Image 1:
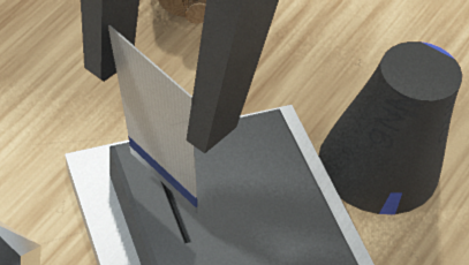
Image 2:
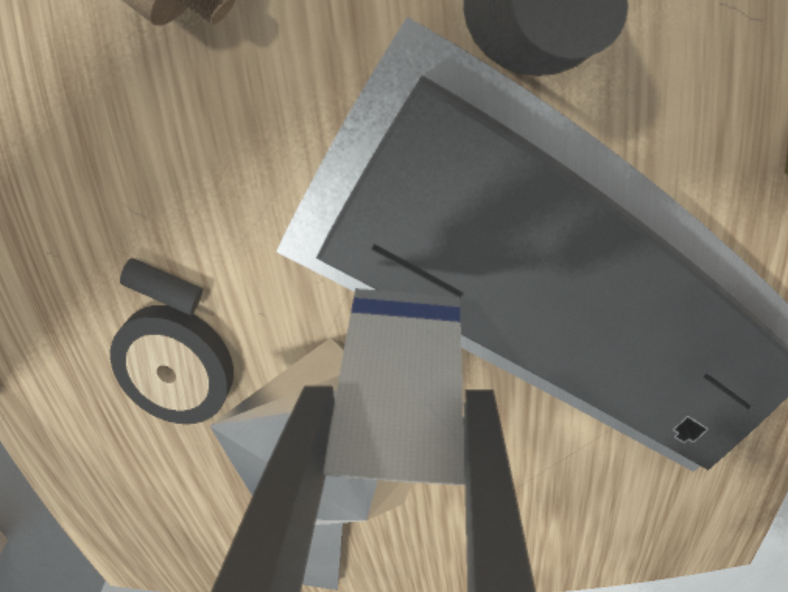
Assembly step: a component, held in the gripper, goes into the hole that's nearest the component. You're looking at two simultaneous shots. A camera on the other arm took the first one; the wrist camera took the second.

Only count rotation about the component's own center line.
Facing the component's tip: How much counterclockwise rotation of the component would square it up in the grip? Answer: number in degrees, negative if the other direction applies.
-6

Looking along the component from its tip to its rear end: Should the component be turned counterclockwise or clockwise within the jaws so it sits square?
Clockwise

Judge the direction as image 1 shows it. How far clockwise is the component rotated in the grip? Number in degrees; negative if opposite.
+6

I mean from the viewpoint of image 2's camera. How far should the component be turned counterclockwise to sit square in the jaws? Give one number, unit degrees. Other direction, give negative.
+6
